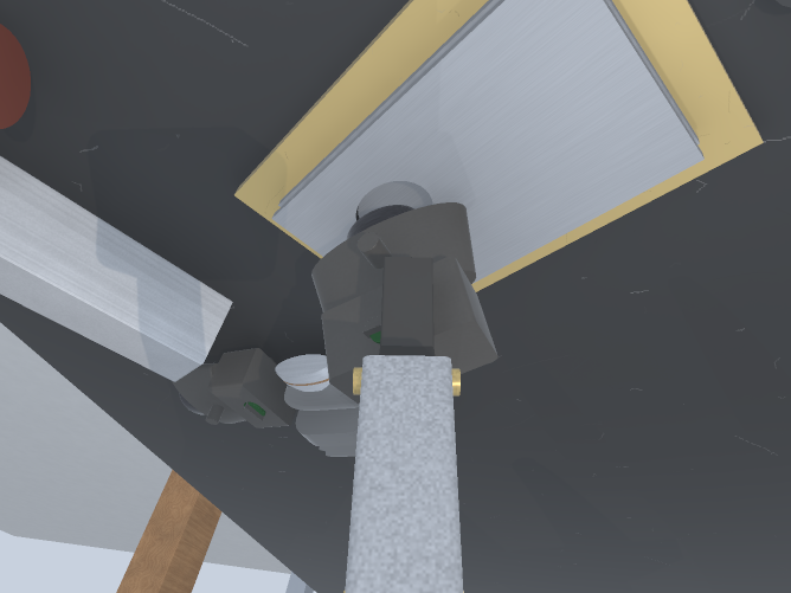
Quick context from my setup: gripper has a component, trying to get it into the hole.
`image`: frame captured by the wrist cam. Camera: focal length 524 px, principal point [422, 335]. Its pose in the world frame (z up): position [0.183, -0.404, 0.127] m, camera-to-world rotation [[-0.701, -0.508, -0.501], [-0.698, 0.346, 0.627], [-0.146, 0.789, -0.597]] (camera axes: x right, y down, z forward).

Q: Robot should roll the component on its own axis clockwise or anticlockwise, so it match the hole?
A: anticlockwise
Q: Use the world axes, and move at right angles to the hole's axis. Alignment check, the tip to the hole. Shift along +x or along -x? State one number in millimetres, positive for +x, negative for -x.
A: 0.2
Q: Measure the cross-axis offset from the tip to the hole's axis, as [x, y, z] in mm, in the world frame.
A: [0.2, -3.7, 0.0]
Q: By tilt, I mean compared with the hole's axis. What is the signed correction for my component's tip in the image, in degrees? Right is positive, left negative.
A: 20°
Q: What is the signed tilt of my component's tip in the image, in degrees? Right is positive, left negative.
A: -20°
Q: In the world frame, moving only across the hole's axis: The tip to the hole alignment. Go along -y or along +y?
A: -y
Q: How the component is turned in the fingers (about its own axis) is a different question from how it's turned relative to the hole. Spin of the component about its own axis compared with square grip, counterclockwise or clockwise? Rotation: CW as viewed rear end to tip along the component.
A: Counterclockwise
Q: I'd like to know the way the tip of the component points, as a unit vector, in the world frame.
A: [0.27, 0.21, -0.94]
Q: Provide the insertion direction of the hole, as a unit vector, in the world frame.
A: [0.00, 0.00, -1.00]
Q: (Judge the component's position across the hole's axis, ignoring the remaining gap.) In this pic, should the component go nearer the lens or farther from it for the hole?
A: Nearer
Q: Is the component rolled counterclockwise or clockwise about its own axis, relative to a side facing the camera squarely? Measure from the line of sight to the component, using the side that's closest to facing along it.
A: Counterclockwise
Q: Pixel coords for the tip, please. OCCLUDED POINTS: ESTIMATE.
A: [383, 228]
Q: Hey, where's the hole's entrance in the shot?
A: [393, 213]
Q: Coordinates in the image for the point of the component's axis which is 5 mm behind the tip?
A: [386, 240]
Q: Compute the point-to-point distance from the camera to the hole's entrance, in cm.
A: 15.2 cm
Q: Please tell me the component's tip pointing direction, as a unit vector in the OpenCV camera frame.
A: [-0.20, -0.81, 0.55]
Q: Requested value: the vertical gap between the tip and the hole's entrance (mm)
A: 3.6
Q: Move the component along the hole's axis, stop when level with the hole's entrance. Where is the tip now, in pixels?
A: [385, 220]
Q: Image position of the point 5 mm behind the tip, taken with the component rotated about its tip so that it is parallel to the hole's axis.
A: [379, 240]
